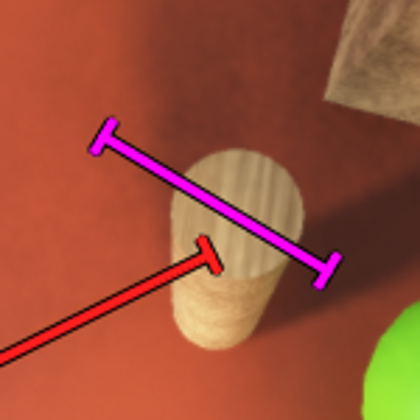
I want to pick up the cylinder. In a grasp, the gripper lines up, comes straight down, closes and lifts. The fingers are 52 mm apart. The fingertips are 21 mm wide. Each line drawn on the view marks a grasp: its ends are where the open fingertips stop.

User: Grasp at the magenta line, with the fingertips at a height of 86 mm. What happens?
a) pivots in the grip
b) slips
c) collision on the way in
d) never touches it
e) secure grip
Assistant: e
